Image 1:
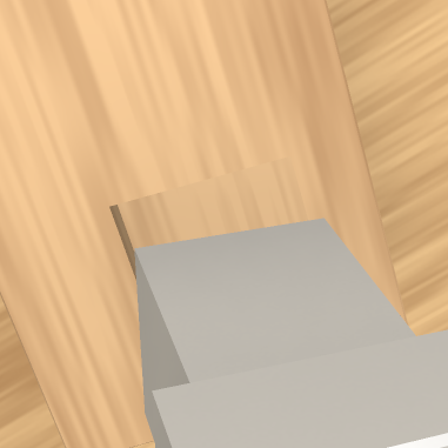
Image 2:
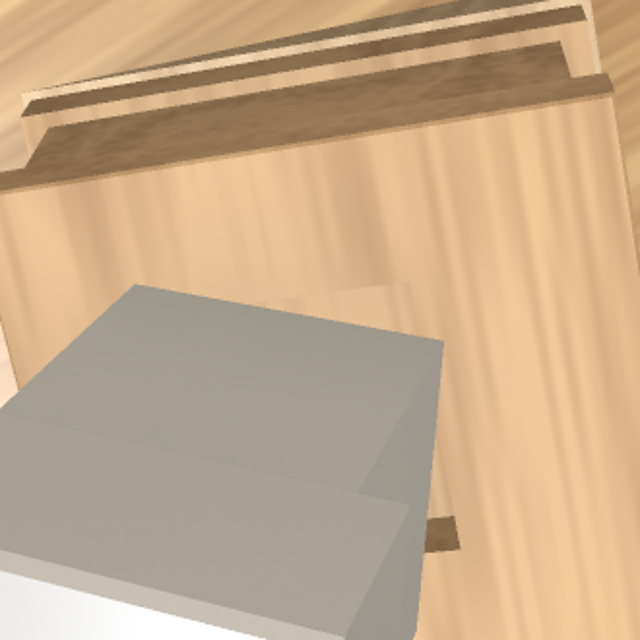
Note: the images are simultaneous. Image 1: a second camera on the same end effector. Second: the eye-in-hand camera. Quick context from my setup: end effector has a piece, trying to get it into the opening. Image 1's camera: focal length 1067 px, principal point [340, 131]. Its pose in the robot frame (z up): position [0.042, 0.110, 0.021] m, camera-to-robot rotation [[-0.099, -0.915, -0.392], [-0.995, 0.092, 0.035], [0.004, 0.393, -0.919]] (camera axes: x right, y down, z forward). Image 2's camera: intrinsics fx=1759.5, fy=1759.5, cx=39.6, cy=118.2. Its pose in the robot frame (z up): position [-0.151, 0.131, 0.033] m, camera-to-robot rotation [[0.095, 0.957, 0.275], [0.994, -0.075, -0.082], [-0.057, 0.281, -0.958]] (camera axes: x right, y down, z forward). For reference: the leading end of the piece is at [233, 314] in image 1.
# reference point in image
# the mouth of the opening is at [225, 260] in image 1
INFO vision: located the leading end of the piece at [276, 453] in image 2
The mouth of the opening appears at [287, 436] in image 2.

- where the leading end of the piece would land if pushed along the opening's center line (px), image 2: [283, 401]
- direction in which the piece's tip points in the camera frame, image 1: [-0.36, -0.37, 0.86]
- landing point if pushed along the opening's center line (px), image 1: [230, 280]
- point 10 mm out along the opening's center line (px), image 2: [281, 479]
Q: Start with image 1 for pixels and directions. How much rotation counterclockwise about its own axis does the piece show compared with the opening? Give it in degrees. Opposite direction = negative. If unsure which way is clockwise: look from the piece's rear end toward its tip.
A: -14
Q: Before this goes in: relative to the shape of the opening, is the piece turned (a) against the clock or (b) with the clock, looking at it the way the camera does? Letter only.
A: b
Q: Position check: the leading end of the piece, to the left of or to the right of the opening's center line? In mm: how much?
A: 0 mm
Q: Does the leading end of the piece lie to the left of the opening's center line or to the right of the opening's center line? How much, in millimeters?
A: 0 mm
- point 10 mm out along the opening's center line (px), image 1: [227, 286]
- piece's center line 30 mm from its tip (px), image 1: [285, 414]
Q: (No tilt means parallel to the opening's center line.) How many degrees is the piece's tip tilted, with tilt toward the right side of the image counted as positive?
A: -13°
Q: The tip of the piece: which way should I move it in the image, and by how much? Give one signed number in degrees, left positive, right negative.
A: -13°
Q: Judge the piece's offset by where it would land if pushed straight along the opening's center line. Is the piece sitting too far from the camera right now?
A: Yes
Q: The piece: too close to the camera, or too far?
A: Too far
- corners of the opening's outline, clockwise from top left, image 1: [109, 206], [290, 156], [334, 310], [164, 359]
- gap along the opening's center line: 12 mm
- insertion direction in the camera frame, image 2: [0.19, -0.31, 0.93]
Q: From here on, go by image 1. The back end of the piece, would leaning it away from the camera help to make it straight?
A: No
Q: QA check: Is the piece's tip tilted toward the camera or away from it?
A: The tip is tilted 3° toward the camera.
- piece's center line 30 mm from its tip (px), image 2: [183, 586]
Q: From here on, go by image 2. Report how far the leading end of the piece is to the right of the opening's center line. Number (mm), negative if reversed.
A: -1
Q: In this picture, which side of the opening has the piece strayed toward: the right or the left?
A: It has strayed toward the left.
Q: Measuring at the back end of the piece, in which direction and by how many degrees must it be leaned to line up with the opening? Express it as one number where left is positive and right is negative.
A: -13°
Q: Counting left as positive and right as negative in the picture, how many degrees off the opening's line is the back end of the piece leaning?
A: 13°
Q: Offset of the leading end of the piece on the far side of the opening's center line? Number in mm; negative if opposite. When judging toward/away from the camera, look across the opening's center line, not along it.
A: -4
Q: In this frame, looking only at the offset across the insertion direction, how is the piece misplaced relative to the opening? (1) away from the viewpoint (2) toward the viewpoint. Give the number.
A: 2
